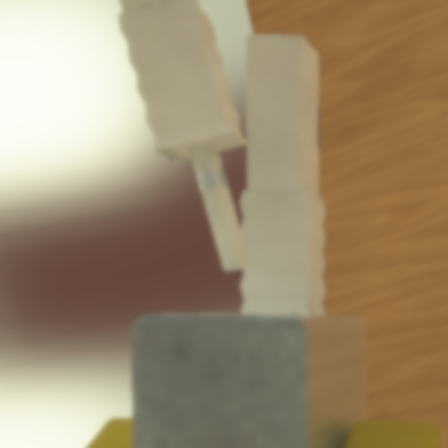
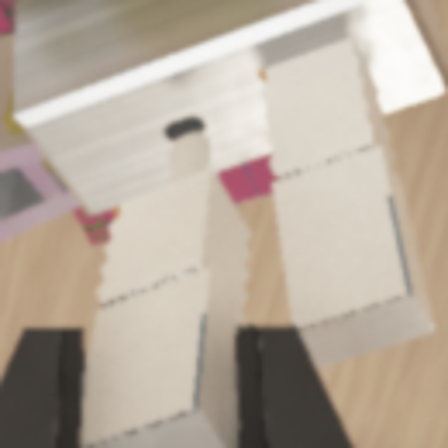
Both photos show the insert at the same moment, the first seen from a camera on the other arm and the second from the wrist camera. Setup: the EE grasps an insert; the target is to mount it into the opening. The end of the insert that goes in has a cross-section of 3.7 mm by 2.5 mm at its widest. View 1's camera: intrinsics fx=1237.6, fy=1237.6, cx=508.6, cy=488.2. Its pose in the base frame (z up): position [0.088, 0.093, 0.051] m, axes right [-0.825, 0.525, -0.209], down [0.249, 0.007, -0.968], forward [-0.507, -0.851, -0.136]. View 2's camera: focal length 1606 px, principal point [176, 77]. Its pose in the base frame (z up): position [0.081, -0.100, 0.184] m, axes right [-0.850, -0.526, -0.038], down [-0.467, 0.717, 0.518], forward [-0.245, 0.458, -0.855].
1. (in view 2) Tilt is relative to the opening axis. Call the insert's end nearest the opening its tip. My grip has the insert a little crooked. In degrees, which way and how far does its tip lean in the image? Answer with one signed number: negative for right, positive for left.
-7°
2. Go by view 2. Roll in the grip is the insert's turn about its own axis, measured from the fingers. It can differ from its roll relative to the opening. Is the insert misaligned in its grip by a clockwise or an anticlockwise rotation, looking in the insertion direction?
Anticlockwise
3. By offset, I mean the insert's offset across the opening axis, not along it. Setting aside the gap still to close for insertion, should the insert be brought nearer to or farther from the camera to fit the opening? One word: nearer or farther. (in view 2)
farther
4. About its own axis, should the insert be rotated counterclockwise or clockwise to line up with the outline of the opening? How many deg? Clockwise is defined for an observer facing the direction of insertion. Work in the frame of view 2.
Clockwise, 4°
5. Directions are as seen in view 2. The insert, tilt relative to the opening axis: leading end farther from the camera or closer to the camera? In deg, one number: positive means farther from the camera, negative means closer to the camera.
15
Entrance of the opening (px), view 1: [256, 315]
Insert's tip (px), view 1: [237, 267]
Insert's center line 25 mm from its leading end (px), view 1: [165, 19]
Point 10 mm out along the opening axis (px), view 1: [256, 214]
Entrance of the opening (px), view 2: [184, 129]
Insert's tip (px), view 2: [191, 145]
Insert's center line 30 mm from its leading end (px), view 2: [166, 353]
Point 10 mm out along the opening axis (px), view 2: [191, 207]
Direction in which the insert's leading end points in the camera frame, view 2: [0.07, -0.49, 0.87]
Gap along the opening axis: 4.7 mm
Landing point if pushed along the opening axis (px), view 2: [188, 109]
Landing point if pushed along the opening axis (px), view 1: [237, 314]
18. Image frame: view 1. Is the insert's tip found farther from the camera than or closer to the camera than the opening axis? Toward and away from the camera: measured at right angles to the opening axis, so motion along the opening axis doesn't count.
Farther
